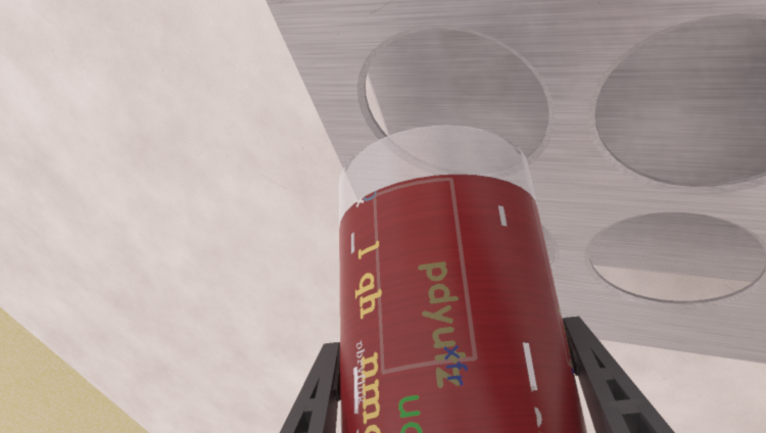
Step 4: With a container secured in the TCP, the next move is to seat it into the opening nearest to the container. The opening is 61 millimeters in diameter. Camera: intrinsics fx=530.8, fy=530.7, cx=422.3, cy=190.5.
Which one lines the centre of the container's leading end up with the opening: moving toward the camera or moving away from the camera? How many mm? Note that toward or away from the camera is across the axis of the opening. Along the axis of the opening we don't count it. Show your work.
Leading end at (433,178), opening at (452,113)
Gap along the axis ≈ 25.1 mm
Pushed straight in, it lands at (452,121)
Its miss has a component of 7.3 px away from the camera
Scale that way ≈ 2.22 px/mm
Offset = 7.3 / 2.22 = 3.3 mm
Answer: Toward, 3.3 mm
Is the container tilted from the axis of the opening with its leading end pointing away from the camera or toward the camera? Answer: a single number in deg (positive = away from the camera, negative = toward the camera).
-5
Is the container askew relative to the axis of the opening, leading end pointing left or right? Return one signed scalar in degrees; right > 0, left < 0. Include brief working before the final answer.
Leading end at (433,178)
50 mm back along its center line: (452,346)
If it were straight, that would be at (382,330)
The difference has a component of 72.8 px right
At about 4.03 px/mm, that's 72.8 / 4.03 = 18.1 mm
Its tail end leans asin(18.1 / 50) = 21° that way, so its leading end points left
Answer: -21
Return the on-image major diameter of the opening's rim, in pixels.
189 px
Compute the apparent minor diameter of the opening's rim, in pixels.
139 px
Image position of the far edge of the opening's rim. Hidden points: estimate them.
(433,170)
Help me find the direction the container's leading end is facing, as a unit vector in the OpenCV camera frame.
[-0.09, -0.86, 0.50]
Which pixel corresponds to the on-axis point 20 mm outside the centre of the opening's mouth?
(437,158)
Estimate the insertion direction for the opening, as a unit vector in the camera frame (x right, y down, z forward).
[0.26, -0.75, 0.60]
